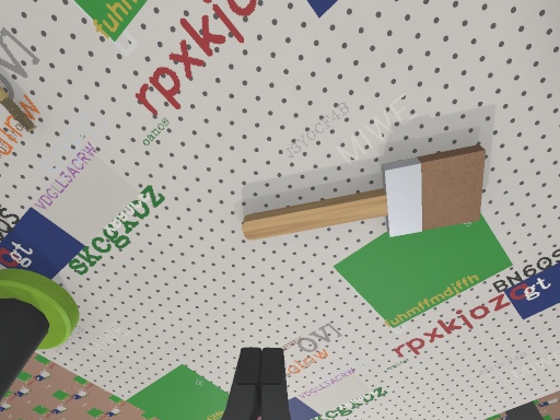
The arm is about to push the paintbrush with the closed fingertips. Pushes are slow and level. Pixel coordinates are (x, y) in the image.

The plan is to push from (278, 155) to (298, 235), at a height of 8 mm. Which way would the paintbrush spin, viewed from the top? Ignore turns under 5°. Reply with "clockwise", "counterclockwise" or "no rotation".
counterclockwise
